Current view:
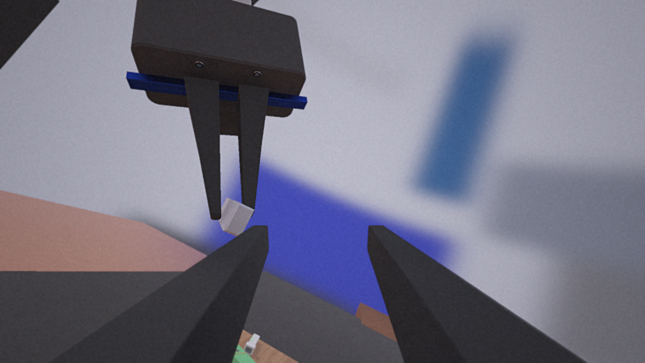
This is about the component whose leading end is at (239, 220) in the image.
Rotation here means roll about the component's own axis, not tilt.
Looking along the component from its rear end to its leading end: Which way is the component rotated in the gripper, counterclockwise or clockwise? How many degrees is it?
27.8 degrees counterclockwise

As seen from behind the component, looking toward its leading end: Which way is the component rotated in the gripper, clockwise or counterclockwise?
Counterclockwise

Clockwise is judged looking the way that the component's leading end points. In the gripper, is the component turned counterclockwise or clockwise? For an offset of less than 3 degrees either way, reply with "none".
Counterclockwise
